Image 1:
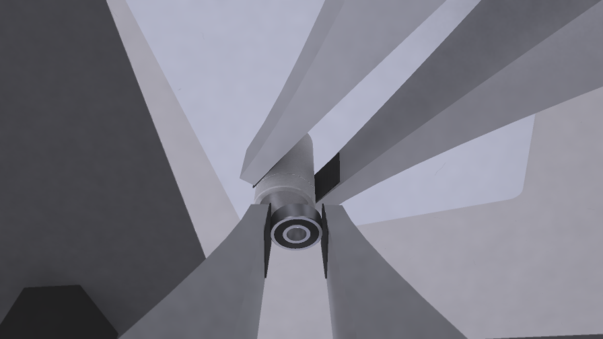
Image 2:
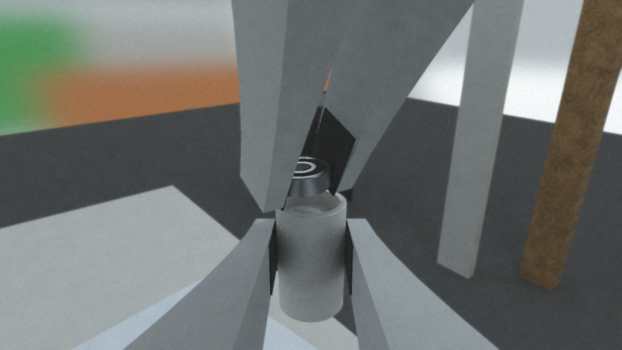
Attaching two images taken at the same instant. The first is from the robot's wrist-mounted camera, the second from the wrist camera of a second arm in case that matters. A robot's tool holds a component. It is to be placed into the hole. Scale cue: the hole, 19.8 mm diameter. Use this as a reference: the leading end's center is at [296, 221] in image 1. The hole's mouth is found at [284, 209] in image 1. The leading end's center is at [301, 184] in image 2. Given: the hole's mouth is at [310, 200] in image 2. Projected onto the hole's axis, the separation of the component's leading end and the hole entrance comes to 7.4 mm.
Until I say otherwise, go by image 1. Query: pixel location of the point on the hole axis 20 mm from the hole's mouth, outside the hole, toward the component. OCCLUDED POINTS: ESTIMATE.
[282, 250]

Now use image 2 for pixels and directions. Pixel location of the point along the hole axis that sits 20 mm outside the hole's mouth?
[310, 144]

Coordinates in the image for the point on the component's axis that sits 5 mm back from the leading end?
[300, 170]

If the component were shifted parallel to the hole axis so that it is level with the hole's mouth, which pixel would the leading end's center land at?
[301, 204]

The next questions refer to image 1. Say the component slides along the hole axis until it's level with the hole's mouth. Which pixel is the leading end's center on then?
[296, 207]

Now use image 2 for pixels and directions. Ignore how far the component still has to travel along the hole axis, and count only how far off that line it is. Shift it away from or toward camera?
Away

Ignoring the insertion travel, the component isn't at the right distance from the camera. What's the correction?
Move it farther from the camera.

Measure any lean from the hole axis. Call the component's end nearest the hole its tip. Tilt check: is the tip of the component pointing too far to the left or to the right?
right

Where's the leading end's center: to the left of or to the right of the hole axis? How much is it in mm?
Left, 3.2 mm

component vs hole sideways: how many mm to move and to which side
3.2 mm, right
